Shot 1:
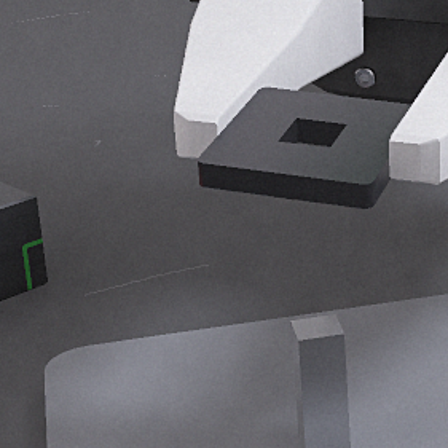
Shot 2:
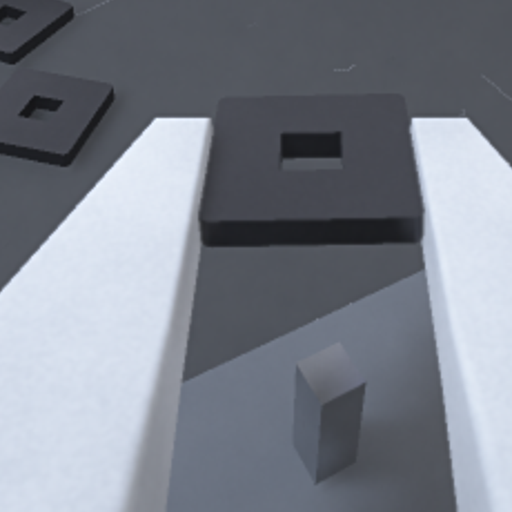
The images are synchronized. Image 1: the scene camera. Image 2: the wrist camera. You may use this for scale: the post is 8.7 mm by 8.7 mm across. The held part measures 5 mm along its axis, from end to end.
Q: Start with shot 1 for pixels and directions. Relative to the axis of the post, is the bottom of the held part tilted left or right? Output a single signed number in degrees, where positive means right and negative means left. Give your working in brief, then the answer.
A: Bottom at [314, 157]
10 mm back along its center line: [311, 106]
If it were straight, that would be at [310, 103]
The difference has a component of 0.9 px right
At about 5.86 px/mm, that's 0.9 / 5.86 = 0.2 mm
Its top leans asin(0.2 / 10) = 1° that way, so its bottom points left
Answer: -1

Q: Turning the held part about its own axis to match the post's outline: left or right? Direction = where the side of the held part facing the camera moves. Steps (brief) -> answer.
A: Across its bottom, its midline runs from [231, 146] to [398, 168]
Matched to the post, that would run from [225, 168] to [399, 147]
So it's rolled about 30° left
Answer: Right

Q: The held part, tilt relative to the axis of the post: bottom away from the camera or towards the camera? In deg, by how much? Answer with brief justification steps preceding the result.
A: Bottom at [314, 157]
10 mm back along its center line: [311, 106]
If it were straight, that would be at [310, 103]
The difference has a component of 2.5 px towards the camera
At about 1.81 px/mm, that's 2.5 / 1.81 = 1.4 mm
Its top leans asin(1.4 / 10) = 8° that way, so its bottom points away from the camera
Answer: Away, 8°

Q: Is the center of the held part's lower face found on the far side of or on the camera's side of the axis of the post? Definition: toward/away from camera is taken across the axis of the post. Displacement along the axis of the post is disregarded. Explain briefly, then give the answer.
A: Shot 1: bottom at [314, 157], post at [317, 327]
Shot 2: bottom at [312, 176], post at [330, 372]
Let g be the gap along the axis, d the offset away from shot 1's camera, and s the offset to the right in shot 1
s ≈ 1.3 mm
In shot 1 it looks 29.6 mm out along the axis: 0.89 g + 0.45 d = 29.6
In shot 2 it looks 27.1 mm out along the axis: 0.55 g - 0.75 d - 0.37 s = 27.1
Solving: g = 37.8 mm, d = -9.0 mm
Answer: Camera's side

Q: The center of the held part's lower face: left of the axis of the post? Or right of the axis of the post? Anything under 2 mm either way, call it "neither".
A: neither

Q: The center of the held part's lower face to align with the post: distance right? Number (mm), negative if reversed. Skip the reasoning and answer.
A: -1.3

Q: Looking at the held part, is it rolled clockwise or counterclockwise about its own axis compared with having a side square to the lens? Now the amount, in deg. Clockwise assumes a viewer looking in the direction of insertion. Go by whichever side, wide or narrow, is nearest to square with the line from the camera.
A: Clockwise, 20°

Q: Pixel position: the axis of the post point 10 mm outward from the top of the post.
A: [314, 279]

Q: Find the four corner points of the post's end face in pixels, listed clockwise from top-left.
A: [290, 320], [335, 314], [344, 333], [298, 340]

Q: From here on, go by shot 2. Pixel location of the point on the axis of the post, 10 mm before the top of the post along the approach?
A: [333, 336]

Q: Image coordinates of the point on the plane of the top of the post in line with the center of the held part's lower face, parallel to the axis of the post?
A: [304, 329]

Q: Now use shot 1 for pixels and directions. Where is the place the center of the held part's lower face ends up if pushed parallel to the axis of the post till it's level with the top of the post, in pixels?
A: [325, 349]

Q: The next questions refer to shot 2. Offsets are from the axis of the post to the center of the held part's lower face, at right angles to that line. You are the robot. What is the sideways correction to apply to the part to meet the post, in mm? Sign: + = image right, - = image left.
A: +5.1 mm
